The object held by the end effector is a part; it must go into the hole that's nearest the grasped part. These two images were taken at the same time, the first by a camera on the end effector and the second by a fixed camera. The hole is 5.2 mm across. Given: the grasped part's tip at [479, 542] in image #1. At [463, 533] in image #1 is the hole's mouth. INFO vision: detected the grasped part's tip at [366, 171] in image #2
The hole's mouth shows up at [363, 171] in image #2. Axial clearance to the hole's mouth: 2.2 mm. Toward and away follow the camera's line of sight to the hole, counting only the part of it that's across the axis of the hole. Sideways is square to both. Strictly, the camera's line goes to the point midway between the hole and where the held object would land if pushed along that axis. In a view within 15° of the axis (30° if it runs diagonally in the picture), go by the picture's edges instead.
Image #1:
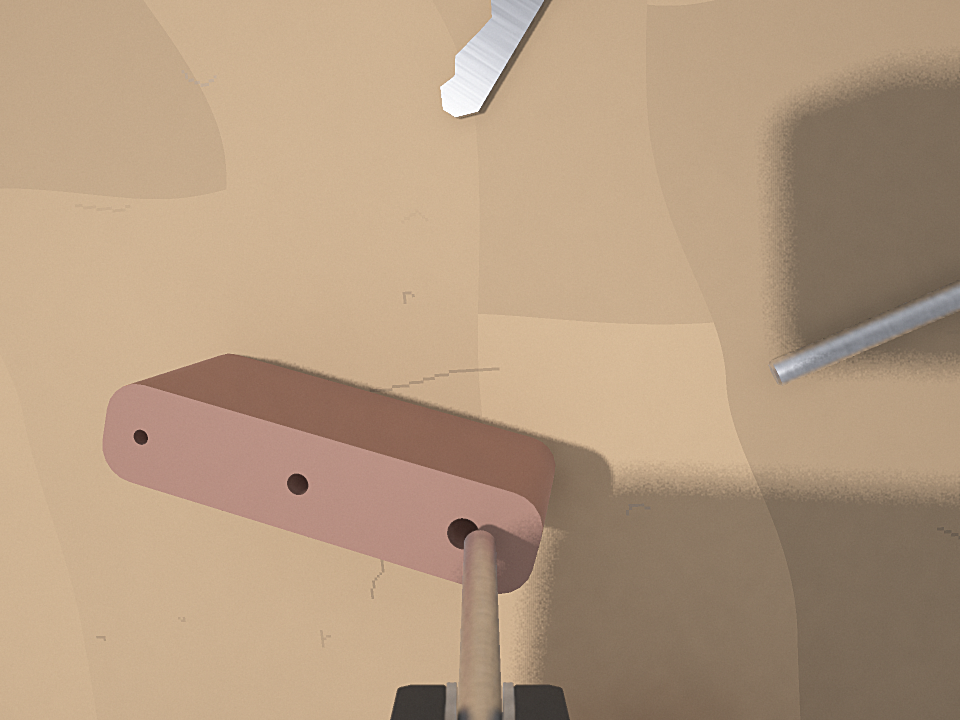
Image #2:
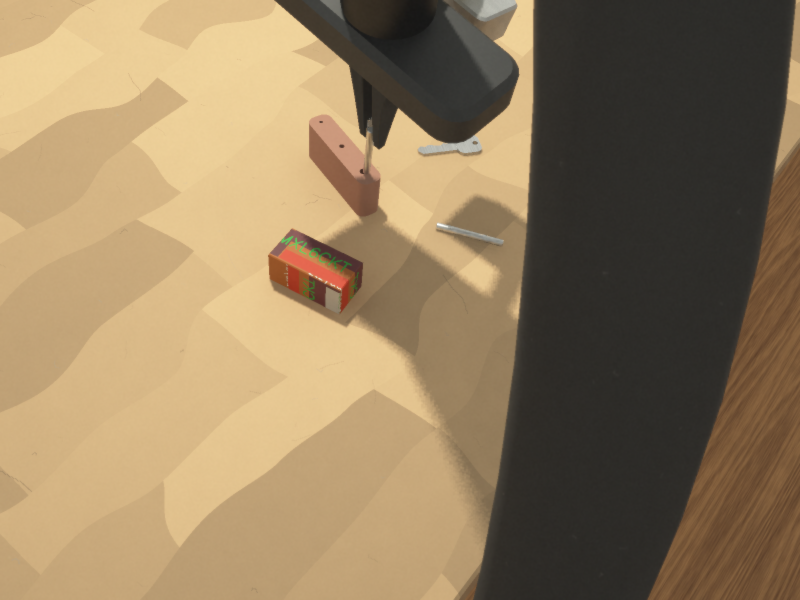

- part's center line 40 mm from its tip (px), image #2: [370, 136]
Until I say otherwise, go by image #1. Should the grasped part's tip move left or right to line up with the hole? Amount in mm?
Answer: left, 3 mm
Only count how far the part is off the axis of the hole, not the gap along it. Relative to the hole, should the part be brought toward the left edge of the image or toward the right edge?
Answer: It should be brought toward the left edge.
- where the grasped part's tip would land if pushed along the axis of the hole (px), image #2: [366, 173]
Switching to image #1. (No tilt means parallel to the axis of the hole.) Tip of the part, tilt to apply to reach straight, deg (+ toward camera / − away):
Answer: -4°
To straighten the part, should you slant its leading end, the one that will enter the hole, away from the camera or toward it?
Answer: away
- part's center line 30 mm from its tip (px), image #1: [479, 685]
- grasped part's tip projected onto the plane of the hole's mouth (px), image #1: [482, 536]
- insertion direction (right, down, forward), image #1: [0.16, -0.17, 0.97]
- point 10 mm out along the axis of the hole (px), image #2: [364, 160]
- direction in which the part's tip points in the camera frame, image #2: [-0.10, 0.42, 0.90]
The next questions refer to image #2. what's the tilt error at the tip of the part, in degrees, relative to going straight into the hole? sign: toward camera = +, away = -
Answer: -12°
